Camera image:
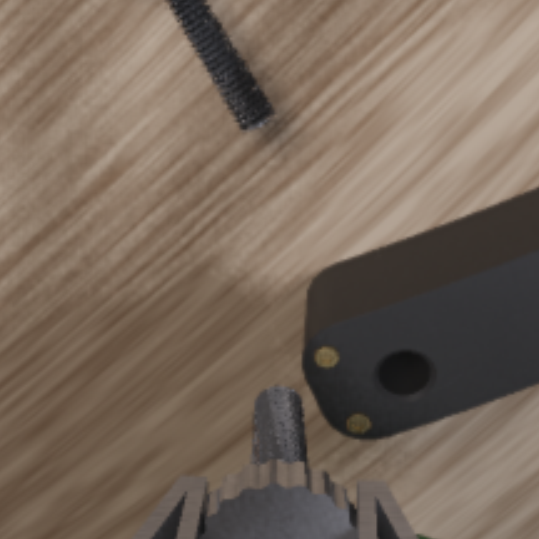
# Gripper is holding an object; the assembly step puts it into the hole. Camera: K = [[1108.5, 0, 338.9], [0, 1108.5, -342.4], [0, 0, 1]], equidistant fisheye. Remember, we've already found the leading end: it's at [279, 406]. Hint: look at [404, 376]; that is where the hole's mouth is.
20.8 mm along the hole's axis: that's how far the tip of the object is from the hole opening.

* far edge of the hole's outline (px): [404, 397]
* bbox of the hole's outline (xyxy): [378, 354, 431, 397]
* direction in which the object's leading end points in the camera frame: [-0.05, 0.28, 0.96]
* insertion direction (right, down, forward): [0.00, 0.16, 0.99]
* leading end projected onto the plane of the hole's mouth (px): [285, 351]
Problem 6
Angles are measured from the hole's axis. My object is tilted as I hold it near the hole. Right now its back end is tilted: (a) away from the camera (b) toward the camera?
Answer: b
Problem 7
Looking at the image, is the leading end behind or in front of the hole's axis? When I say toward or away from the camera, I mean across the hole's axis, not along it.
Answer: in front
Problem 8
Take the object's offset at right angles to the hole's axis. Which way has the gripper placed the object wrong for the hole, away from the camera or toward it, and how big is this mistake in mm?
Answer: Toward the camera, 5.6 mm.
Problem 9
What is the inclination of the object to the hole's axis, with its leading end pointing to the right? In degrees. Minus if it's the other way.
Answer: -3
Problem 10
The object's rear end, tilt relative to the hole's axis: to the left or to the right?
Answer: right
